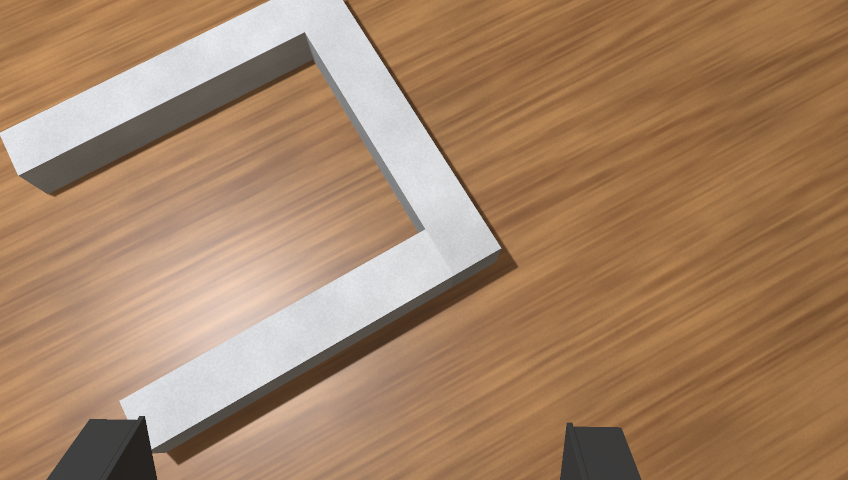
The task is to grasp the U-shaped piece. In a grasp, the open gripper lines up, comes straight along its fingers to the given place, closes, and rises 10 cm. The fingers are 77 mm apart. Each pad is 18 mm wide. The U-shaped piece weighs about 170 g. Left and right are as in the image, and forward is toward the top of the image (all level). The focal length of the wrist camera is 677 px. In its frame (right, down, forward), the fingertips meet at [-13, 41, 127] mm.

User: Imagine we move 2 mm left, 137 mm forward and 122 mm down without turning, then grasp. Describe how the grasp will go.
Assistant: It swings in the fingers, since they grip too far from its center of mass.

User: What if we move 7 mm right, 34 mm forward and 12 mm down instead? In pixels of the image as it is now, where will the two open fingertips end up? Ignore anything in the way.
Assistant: [224, 289] and [576, 294]

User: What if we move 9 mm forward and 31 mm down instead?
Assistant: [207, 411] and [534, 416]

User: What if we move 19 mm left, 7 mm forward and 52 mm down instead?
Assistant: [161, 422] and [452, 426]

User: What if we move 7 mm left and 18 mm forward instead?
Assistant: [125, 357] and [518, 363]

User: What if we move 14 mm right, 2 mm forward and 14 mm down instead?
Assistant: [246, 442] and [615, 448]

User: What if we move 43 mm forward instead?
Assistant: [175, 237] and [550, 242]
